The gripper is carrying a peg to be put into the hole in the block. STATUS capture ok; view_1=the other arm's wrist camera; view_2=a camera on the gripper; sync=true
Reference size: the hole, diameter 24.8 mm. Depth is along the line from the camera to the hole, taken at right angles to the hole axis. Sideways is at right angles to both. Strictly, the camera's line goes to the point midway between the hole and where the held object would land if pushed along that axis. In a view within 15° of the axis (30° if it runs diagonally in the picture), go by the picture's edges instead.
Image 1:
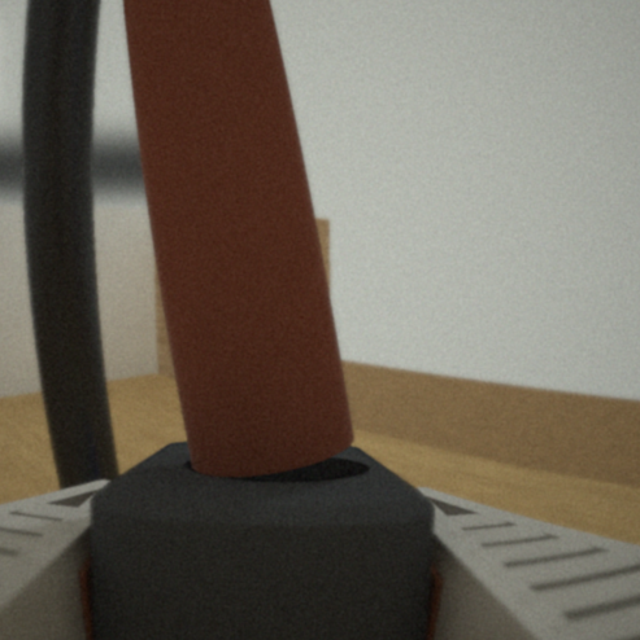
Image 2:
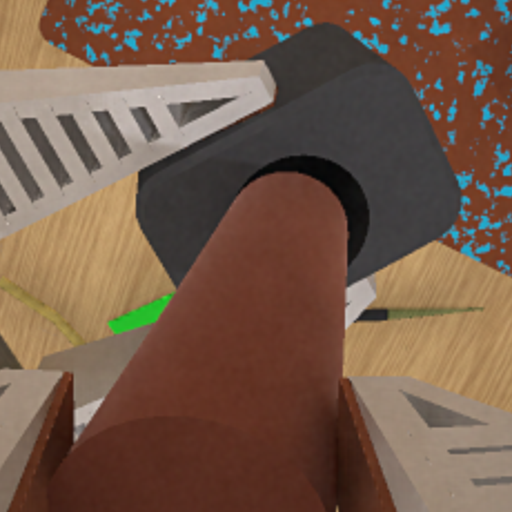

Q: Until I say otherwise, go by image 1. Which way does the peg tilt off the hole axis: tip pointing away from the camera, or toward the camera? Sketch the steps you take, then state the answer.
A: If it were straight, the peg would be seen about 83° from end-on
It's seen about 76° from end-on
Its back end leans 83 - 76 = 7° toward the camera, so its tip points away from the camera
Answer: away
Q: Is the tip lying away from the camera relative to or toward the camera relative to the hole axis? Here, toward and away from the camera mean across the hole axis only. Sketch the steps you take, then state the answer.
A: Image 1: tip at (273, 450), hole at (276, 466)
Image 2: tip at (286, 231), hole at (300, 222)
Let g be the gap along the axis, d the offset away from image 1's camera, and s the offset to the right in image 1
s ≈ -0.6 mm
In image 1 it looks 2.0 mm out along the axis: 0.99 g + 0.16 d = 2.0
In image 2 it looks -2.7 mm across the axis (right is positive): 1.0 d + 0.09 s = -2.7
Solving: g = 2.4 mm, d = -2.6 mm
Answer: toward
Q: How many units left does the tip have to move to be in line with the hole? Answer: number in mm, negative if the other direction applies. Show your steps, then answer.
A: Tip at (273, 450), hole at (276, 466)
Gap along the axis ≈ 2.5 mm
Pushed straight in, it lands at (272, 469)
Its miss has a component of 4.3 px left
Scale that way ≈ 7.63 px/mm
Offset = 4.3 / 7.63 = 0.6 mm
Answer: -0.6
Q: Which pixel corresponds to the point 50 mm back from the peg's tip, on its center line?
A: (208, 81)
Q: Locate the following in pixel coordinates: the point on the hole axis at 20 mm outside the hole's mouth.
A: (280, 318)
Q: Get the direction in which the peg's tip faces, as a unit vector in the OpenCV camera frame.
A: [0.17, 0.98, -0.07]
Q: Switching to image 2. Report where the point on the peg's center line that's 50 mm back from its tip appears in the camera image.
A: (258, 323)
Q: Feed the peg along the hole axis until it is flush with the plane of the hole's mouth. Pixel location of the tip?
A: (285, 227)
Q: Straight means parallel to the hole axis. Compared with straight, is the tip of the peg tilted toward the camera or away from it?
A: The tip is tilted 10° away from the camera.
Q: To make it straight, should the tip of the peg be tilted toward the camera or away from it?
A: The tip should be tilted 10° toward the camera.
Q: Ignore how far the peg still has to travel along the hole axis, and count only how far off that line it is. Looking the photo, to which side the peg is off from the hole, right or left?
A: Left
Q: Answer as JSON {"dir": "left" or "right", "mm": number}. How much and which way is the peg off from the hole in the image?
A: {"dir": "left", "mm": 2.7}
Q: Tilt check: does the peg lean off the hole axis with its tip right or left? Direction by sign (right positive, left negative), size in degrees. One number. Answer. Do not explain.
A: 8
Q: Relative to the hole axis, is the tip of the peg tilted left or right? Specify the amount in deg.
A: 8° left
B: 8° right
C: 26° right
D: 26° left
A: B
